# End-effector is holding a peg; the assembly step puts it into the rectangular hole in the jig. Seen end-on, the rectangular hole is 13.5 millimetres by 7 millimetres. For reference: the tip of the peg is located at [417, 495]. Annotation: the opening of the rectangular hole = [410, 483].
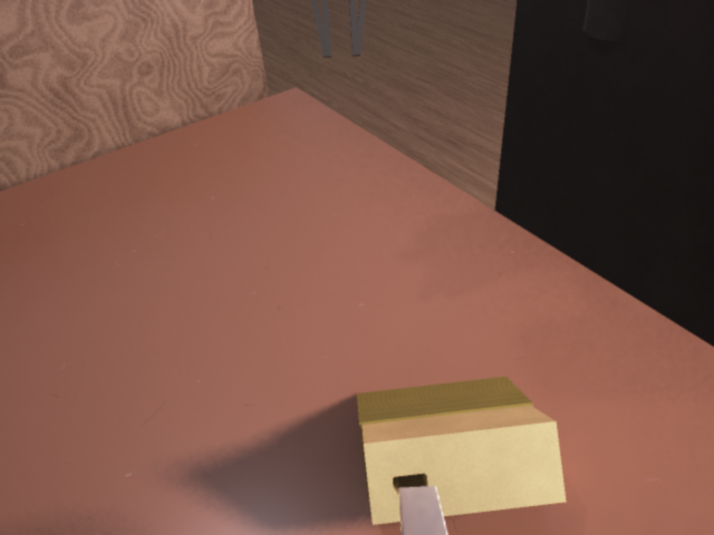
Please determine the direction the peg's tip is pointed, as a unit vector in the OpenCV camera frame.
[0.04, -0.01, 1.00]
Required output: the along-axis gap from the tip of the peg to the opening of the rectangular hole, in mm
36 mm
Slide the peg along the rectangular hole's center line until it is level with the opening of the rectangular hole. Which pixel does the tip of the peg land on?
[407, 463]
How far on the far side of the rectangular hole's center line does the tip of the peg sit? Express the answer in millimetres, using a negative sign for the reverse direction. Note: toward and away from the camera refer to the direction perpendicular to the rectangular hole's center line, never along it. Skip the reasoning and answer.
-8
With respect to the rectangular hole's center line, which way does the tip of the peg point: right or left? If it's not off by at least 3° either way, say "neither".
right
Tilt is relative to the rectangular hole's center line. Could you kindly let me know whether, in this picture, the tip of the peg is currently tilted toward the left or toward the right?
The tip is tilted toward the right.
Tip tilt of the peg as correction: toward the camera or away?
As correction, the tip should be tilted 2° away from the camera.
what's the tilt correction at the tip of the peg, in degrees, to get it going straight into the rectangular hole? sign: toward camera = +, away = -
-2°
